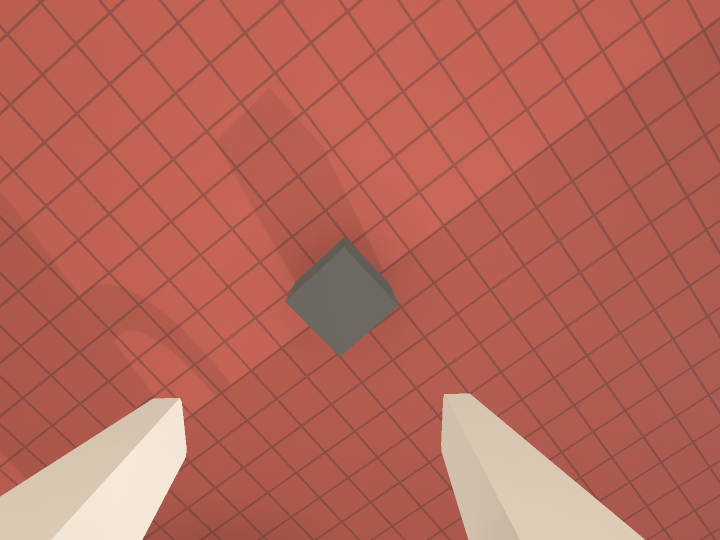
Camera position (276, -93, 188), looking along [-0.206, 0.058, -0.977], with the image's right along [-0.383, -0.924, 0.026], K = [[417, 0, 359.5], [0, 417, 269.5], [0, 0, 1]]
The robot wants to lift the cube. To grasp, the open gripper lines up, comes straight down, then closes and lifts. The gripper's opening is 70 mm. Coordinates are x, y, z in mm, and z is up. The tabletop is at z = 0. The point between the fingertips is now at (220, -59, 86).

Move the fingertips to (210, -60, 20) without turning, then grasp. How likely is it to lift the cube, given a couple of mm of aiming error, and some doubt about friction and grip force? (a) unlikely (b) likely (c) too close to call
a

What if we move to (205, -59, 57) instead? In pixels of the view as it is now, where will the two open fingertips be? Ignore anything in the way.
(237, 412) and (438, 408)

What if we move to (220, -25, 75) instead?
(96, 445) and (329, 441)

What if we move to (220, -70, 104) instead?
(196, 455) and (503, 449)
